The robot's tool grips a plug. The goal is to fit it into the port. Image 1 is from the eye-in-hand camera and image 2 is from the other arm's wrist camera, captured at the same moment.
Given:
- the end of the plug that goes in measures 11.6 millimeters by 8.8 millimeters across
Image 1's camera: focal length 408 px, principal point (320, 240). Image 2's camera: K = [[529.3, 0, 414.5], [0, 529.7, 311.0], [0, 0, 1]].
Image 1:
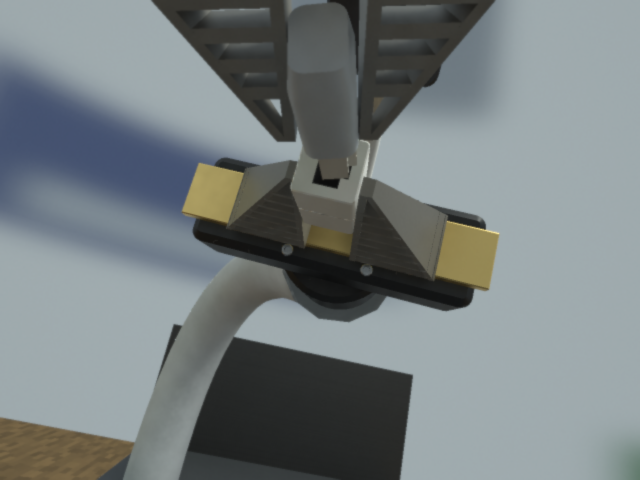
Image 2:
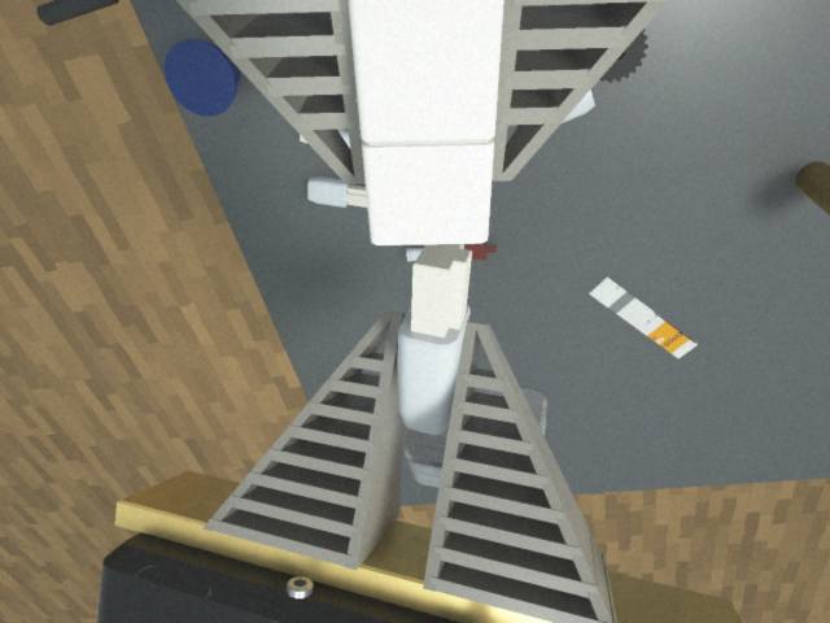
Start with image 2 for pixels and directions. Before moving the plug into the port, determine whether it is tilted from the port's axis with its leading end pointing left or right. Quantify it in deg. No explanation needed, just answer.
3.2° right
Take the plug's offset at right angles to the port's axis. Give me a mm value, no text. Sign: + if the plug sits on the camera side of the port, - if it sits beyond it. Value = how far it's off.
-1.0
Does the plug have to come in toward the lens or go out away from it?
in
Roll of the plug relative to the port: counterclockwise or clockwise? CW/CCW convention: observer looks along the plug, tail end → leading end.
Counterclockwise
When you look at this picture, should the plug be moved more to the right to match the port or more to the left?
left
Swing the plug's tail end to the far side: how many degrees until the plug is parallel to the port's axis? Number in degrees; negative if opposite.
3.3
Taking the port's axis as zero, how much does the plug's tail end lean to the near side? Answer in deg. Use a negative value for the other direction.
3.3
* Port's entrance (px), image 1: (330, 165)
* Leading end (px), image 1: (335, 158)
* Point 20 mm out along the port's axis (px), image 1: (326, 130)
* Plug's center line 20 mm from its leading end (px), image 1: (328, 112)
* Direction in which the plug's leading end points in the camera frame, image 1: [0.10, 0.29, 0.95]
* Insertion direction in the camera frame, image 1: [0.07, 0.22, 0.97]
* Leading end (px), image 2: (439, 251)
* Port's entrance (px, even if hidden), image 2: (428, 215)
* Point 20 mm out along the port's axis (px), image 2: (430, 307)
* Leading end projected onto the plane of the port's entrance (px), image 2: (439, 212)
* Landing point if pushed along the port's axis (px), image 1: (336, 170)
